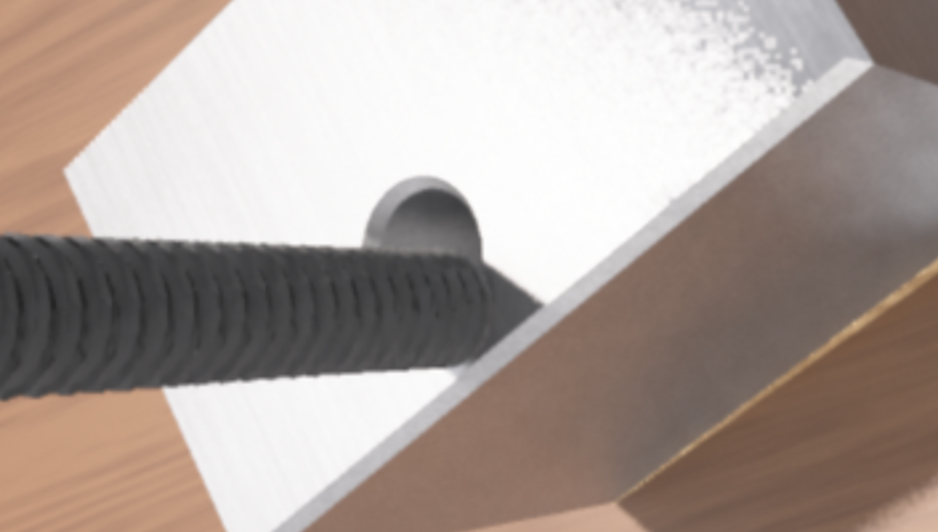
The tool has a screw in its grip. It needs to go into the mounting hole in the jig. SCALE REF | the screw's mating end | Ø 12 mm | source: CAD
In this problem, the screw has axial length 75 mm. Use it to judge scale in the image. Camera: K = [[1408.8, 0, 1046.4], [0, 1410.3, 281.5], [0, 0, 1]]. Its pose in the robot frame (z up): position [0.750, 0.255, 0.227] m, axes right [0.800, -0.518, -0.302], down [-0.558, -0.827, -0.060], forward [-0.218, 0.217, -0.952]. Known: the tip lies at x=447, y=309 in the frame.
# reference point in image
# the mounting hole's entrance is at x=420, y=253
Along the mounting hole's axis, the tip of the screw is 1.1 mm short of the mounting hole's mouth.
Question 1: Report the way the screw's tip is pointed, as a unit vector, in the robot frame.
[0.06, 0.02, -1.00]
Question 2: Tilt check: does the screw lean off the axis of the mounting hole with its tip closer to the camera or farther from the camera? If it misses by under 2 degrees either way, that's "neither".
neither
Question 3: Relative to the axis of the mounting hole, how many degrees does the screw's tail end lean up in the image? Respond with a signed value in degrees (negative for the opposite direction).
-1
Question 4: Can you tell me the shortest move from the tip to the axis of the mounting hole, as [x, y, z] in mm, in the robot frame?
[-0.7, 7.1, 0.0]
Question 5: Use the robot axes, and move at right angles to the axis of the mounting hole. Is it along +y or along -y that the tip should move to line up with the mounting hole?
+y
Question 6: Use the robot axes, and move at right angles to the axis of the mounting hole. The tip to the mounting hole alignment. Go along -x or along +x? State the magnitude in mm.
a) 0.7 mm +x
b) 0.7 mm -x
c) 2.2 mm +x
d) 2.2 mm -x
b
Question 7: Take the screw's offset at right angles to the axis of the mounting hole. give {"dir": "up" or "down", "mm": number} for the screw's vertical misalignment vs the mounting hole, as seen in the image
{"dir": "down", "mm": 5.4}
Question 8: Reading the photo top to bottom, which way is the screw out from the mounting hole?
Toward the bottom
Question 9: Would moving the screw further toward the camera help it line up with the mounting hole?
No
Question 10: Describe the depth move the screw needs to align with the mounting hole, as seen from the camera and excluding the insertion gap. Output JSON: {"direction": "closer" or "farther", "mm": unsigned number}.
{"direction": "farther", "mm": 4.7}
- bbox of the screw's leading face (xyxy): [401, 250, 495, 368]
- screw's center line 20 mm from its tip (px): x=273, y=311
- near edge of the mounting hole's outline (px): x=473, y=254
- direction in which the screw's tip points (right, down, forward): [0.34, 0.01, 0.94]
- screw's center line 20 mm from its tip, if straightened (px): x=269, y=308
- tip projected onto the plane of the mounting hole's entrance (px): x=455, y=309
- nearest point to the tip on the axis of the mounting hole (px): x=412, y=253
